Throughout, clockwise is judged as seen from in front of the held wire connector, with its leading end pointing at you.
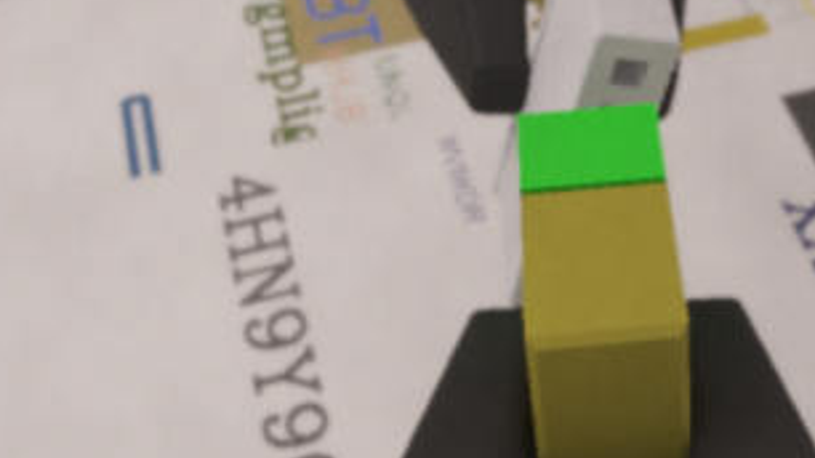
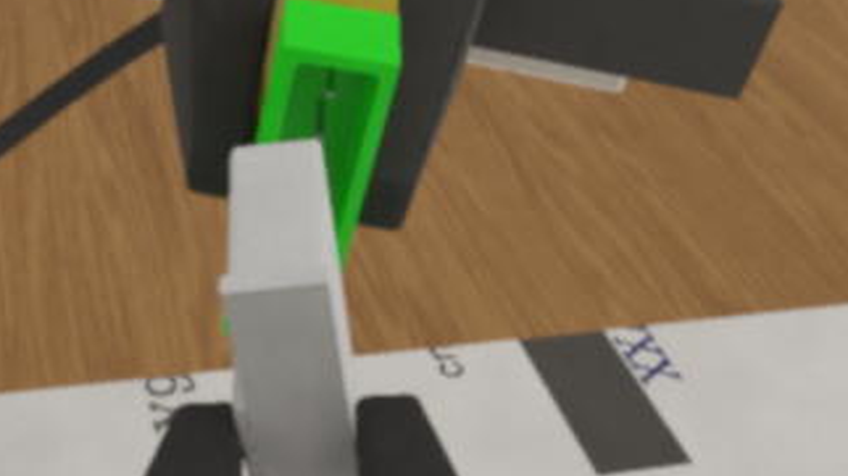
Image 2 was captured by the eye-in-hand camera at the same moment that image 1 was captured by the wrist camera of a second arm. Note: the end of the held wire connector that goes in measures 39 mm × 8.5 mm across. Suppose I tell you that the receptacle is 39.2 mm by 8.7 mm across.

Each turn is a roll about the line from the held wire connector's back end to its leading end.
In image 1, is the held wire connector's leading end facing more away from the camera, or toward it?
toward
